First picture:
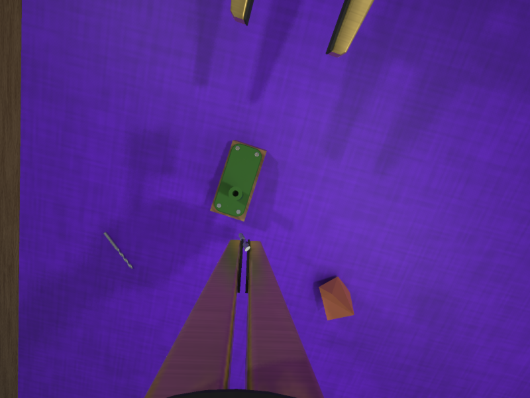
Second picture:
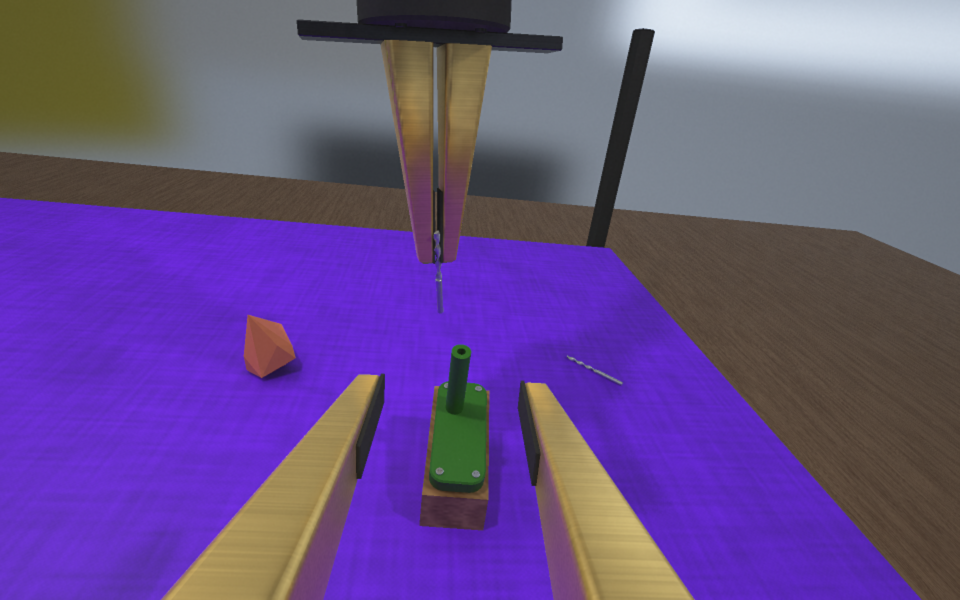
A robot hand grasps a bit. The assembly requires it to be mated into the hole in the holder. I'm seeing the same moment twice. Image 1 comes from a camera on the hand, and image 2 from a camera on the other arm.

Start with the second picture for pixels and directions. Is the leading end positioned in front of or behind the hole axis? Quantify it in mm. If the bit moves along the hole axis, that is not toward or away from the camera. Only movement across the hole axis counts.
behind, 29.0 mm
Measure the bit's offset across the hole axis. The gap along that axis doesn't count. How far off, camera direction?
29.0 mm too far from the camera.
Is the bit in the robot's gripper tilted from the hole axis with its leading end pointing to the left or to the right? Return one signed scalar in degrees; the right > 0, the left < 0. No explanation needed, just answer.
5
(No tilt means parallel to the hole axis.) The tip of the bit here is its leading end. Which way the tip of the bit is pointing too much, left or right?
It points too much to the right.
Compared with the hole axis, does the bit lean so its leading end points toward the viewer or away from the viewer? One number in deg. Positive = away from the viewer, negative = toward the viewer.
1
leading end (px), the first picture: [240, 235]
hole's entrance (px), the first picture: [235, 193]
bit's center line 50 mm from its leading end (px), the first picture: [246, 247]
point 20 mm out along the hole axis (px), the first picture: [234, 192]
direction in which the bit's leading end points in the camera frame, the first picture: [-0.14, 0.00, 0.99]
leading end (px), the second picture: [440, 311]
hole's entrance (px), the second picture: [461, 351]
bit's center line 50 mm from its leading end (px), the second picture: [436, 240]
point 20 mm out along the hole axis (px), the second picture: [464, 324]
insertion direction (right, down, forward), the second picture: [-0.11, 0.75, 0.65]
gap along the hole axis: 0.5 mm
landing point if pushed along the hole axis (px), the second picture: [440, 312]
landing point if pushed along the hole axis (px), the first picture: [240, 234]
